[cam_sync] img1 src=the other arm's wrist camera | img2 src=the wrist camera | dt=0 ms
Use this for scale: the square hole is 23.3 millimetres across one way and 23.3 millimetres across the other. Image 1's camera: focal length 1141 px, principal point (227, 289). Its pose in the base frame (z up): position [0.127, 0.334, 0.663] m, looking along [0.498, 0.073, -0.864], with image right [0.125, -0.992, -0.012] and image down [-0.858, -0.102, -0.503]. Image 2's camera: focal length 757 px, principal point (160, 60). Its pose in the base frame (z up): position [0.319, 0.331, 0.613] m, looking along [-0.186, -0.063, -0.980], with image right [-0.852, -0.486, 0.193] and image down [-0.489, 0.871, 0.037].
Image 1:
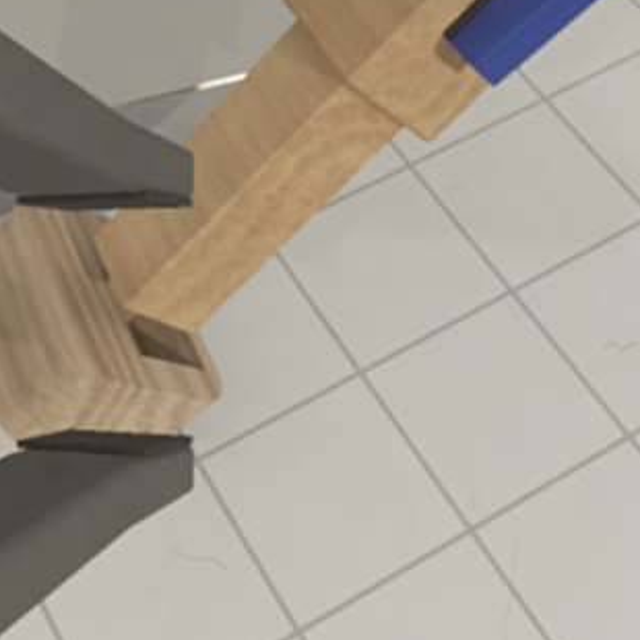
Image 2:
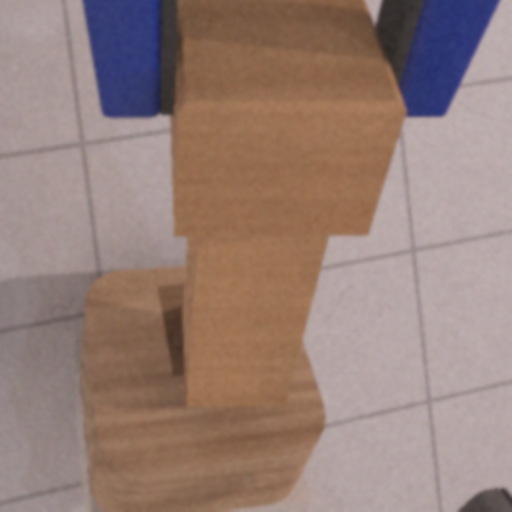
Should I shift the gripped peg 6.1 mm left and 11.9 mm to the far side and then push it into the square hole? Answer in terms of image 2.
No. Tilt the gripped peg's tail end 5 degrees right and 4 degrees to the far side, pivoting on its tip. Roll it 8 degrees counterclockwise, as seen from its tail end. Then make that move, and push it straight in.
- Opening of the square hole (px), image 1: (154, 320)
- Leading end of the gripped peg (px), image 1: (142, 286)
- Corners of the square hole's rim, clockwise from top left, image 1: (102, 267), (167, 288), (205, 370), (140, 355)
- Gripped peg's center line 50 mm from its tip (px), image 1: (309, 115)
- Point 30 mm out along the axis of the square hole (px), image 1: (254, 238)
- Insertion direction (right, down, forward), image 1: [-0.72, 0.58, 0.37]
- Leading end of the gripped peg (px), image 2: (231, 358)
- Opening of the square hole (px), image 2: (213, 324)
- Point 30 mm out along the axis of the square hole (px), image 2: (234, 245)
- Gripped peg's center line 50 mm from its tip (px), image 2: (252, 213)
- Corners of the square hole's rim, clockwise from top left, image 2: (156, 285), (248, 278), (273, 366), (173, 376)
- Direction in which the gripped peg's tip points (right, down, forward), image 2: [-0.01, 0.76, 0.65]
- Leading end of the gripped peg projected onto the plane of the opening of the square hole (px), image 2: (225, 378)
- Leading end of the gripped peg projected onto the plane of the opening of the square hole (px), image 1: (115, 309)
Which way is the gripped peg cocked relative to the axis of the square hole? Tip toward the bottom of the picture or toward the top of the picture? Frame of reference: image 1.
Down
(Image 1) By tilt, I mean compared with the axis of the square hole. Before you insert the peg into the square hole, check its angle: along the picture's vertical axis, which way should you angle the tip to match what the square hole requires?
Up
